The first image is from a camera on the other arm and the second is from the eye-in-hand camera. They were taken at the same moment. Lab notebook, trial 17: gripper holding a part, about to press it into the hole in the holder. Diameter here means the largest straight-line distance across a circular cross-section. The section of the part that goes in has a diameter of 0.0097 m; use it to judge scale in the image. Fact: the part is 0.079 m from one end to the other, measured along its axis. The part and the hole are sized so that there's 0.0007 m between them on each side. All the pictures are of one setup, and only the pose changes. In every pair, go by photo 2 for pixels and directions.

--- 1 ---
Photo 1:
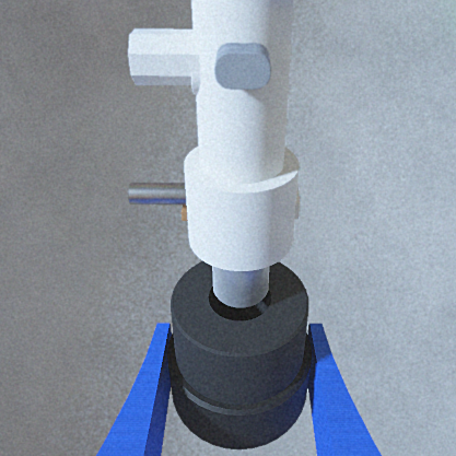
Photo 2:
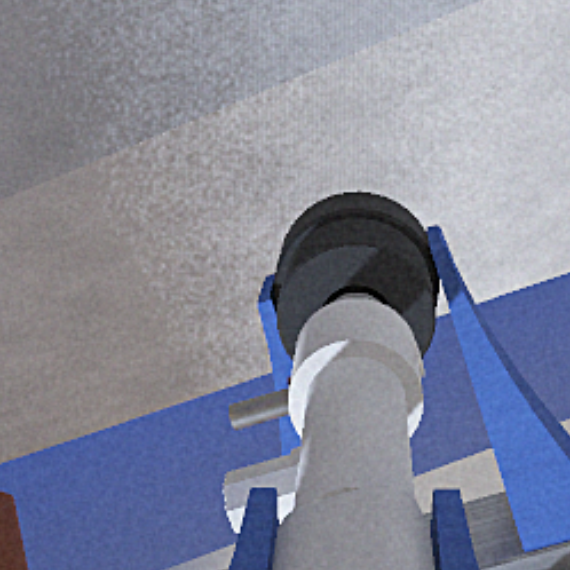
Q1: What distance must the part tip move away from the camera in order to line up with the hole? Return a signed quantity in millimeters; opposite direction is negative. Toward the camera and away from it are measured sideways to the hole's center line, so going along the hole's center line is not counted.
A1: +0.3
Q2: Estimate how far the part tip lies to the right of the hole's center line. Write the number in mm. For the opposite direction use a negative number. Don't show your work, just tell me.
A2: 0.0
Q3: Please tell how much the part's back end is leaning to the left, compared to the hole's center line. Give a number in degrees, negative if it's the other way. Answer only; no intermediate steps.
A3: 0
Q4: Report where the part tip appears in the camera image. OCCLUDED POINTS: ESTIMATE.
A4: (356, 321)

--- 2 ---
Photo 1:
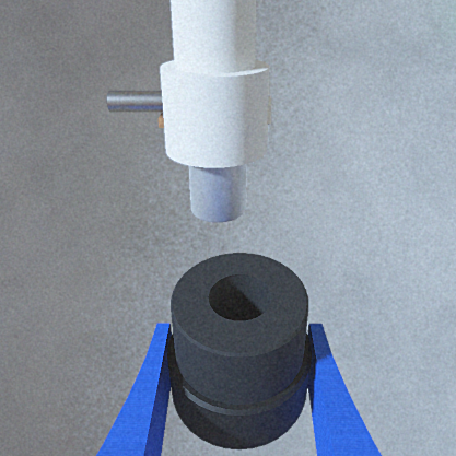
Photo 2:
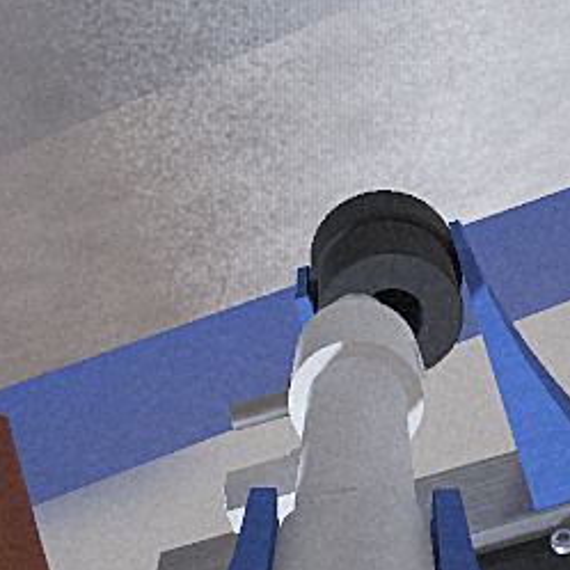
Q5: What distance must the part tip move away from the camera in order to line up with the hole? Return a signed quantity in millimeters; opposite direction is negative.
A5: +7.2
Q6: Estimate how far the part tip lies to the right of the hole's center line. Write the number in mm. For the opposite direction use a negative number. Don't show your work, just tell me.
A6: -5.4
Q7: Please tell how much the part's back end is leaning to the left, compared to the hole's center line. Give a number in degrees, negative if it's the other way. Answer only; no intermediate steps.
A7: +2
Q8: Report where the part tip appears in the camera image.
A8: (357, 322)

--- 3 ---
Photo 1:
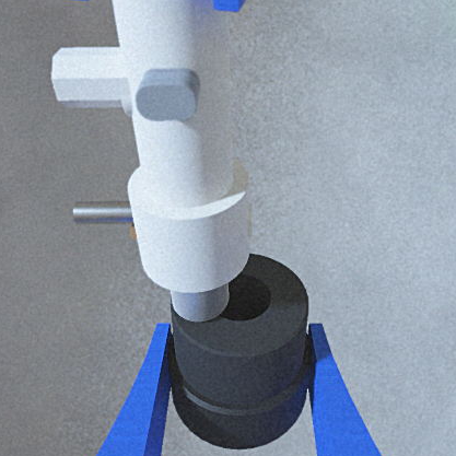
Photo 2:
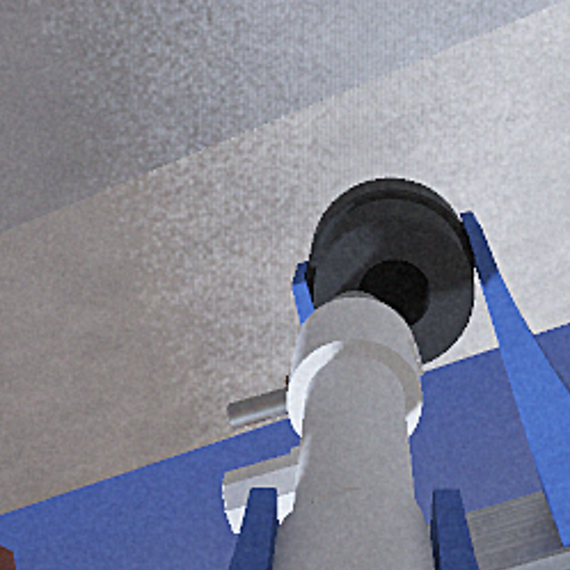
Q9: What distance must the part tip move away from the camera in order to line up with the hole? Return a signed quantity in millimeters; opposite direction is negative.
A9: -3.3
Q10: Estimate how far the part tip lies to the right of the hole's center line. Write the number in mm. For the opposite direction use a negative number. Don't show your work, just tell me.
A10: -6.1
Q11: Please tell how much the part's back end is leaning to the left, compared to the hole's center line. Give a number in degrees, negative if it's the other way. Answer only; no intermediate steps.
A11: 0
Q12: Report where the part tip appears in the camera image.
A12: (355, 320)
